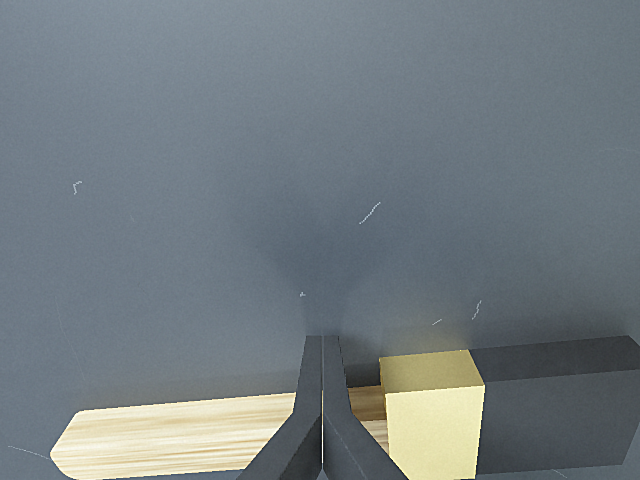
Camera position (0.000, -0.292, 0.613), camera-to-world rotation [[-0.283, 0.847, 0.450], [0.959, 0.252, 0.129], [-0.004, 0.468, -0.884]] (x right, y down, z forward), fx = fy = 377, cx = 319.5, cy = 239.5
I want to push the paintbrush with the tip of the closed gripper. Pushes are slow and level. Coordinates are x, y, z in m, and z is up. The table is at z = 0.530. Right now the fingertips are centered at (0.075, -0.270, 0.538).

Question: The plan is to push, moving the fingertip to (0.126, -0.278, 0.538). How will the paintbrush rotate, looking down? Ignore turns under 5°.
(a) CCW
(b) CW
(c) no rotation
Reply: a

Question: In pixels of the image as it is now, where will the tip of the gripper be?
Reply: (254, 467)

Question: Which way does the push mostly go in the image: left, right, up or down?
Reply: down

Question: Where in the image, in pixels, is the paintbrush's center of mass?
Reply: (383, 422)
